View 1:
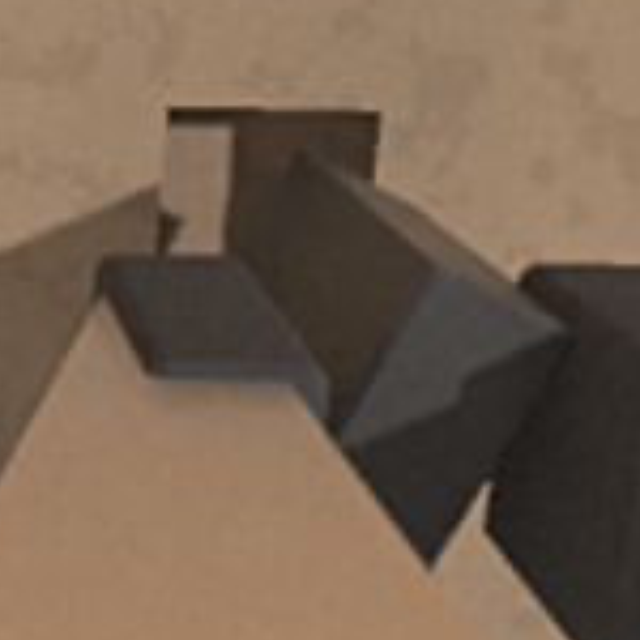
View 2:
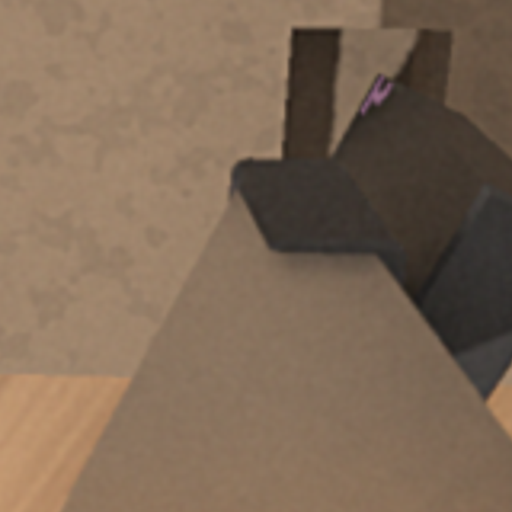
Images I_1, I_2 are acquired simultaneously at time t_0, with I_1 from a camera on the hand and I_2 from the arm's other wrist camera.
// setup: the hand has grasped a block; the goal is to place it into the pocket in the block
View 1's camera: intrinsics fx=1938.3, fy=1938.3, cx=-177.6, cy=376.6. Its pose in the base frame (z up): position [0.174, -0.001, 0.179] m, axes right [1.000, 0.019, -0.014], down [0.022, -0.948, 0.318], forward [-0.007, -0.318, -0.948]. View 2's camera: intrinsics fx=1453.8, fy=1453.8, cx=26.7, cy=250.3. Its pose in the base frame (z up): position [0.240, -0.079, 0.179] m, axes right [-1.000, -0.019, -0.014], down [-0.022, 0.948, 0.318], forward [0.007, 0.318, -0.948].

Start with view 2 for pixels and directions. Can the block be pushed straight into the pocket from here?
Not yet. Roll the block 24.7° counterclockwise, as seen from its tail end. Then slide it straight in.
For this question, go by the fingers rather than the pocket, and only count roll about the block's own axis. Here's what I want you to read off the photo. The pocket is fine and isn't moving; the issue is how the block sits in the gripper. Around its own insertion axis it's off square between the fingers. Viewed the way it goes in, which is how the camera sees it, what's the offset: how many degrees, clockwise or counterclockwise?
24.7 degrees clockwise
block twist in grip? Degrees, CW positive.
+24.7°
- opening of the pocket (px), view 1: (258, 278)
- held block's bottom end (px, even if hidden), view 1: (286, 295)
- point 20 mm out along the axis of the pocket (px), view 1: (317, 358)
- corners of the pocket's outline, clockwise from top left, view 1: (166, 105), (382, 110), (345, 442), (141, 438)
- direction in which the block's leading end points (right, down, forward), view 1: [0.03, -0.29, 0.96]
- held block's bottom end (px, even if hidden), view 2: (367, 182)
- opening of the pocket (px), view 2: (360, 157)
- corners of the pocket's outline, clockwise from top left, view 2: (291, 26), (453, 30), (425, 281), (271, 278)
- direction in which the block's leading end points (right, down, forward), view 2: [0.00, -0.35, 0.94]
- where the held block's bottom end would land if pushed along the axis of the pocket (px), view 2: (353, 163)
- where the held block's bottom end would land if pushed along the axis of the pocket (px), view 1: (267, 270)
